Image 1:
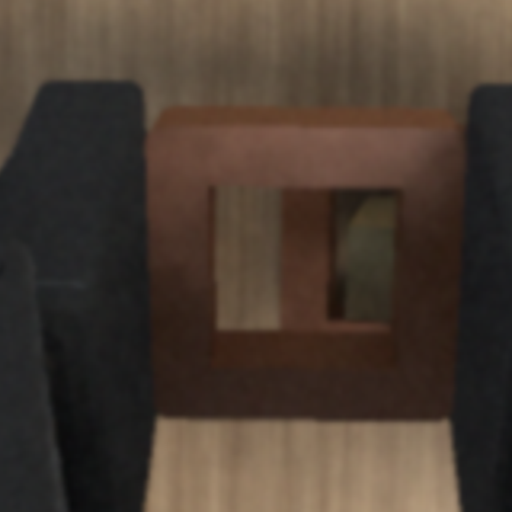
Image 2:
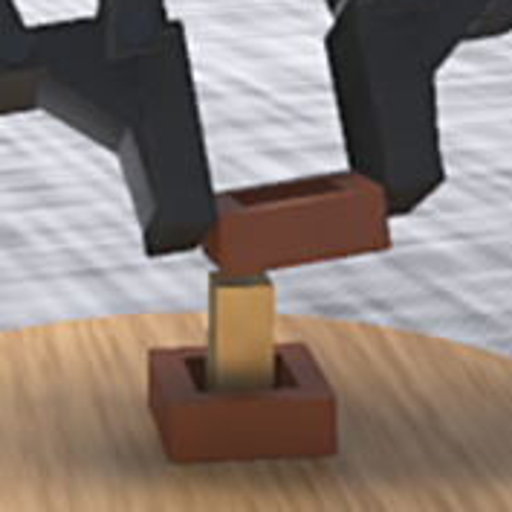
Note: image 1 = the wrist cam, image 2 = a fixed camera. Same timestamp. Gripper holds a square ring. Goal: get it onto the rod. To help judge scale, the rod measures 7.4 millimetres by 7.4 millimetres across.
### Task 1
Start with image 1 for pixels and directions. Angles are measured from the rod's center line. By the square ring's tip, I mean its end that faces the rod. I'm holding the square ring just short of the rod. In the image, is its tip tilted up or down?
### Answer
Up
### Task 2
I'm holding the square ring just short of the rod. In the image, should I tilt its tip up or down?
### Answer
Down
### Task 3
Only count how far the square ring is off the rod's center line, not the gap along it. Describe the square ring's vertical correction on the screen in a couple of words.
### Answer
Move it down
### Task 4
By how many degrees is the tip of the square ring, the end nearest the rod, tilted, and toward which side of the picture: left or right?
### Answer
7° to the left
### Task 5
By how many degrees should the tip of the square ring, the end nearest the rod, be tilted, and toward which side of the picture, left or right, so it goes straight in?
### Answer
7° to the right
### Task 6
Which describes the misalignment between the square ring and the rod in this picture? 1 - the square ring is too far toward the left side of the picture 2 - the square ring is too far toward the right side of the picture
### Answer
1
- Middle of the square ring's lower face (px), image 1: [305, 247]
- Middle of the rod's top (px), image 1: [394, 274]
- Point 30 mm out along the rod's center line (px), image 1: [358, 370]
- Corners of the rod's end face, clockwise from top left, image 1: [348, 225], [443, 229], [440, 323], [345, 319]
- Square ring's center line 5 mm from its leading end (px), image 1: [304, 268]
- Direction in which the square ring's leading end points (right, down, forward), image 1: [0.01, -0.33, 0.94]
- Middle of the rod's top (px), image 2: [240, 278]
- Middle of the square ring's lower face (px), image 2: [294, 251]
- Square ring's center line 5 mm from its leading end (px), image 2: [289, 212]
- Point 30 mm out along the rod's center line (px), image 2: [243, 46]
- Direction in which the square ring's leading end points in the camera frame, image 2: [0.14, 0.99, -0.04]
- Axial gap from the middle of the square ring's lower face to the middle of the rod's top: 4.0 mm
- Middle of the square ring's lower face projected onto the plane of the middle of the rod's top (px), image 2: [294, 282]
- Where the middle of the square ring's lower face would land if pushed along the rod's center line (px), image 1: [311, 239]
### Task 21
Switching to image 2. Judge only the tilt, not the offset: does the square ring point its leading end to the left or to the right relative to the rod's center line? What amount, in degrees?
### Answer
9° right
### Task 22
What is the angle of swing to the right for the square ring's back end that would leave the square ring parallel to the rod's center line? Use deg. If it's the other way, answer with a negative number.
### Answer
9
